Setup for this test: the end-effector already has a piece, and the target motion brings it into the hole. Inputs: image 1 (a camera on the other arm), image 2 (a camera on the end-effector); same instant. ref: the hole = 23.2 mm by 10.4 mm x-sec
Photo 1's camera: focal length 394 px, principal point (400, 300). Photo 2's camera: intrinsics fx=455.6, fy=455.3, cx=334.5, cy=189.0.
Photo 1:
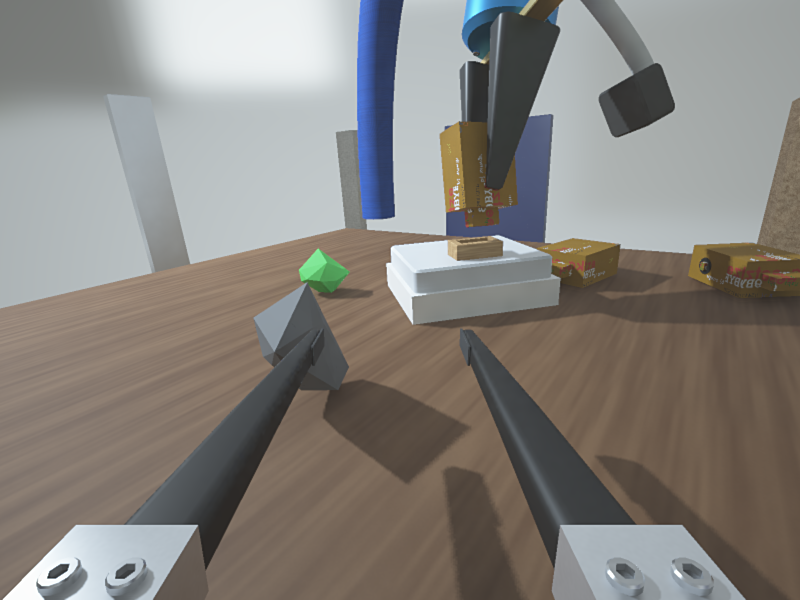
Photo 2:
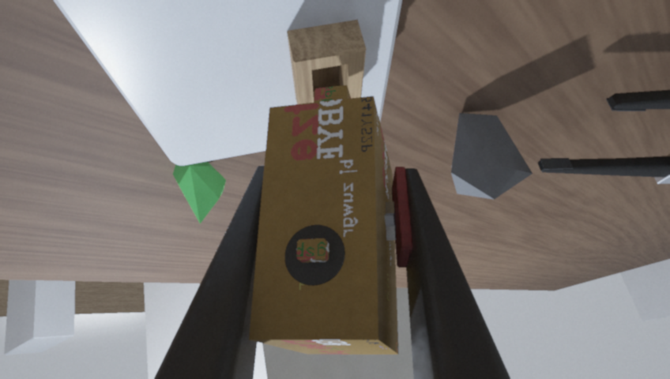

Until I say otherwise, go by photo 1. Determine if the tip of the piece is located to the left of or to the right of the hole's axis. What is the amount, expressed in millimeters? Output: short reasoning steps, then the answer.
Leading end at (482, 225), hole at (474, 240)
Gap along the axis ≈ 9.5 mm
Pushed straight in, it lands at (482, 239)
Its miss has a component of 7.6 px to the right
Scale that way ≈ 1.5 px/mm
Offset = 7.6 / 1.5 = 5.1 mm
Answer: right, 5.1 mm
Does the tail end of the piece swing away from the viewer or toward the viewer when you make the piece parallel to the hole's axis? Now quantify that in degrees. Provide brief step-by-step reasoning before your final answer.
If it were straight, the piece would be seen about 81° from end-on
It's seen about 93° from end-on
Its tail end leans 93 - 81 = 12° away from the viewer, so its leading end points toward the viewer
Answer: toward, 12°
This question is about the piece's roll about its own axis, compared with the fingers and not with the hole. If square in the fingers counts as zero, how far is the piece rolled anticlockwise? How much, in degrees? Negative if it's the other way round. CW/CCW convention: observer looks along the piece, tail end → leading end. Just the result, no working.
13
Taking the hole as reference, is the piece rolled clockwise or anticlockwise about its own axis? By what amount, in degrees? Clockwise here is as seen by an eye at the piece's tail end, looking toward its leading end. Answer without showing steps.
anticlockwise, 13°
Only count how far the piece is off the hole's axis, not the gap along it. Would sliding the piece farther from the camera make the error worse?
Yes
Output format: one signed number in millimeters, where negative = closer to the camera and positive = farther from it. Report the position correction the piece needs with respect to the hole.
-1.5
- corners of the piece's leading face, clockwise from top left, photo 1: (466, 227), (473, 226), (498, 224), (491, 225)
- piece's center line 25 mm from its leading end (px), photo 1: (479, 187)
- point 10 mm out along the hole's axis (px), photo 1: (474, 225)
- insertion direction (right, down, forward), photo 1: [0.06, 0.94, 0.33]
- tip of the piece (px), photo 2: (339, 108)
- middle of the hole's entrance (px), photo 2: (330, 92)
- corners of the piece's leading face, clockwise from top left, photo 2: (316, 88), (346, 84), (360, 125), (333, 128)
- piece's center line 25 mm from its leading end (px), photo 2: (338, 191)
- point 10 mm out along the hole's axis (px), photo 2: (337, 120)
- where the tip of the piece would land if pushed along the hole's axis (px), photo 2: (332, 80)
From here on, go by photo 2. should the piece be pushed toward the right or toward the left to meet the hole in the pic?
toward the left
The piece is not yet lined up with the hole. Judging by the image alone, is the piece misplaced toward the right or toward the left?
Toward the right
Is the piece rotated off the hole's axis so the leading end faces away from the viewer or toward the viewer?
away
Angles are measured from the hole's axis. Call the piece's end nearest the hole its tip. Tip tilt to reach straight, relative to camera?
2° toward the camera.
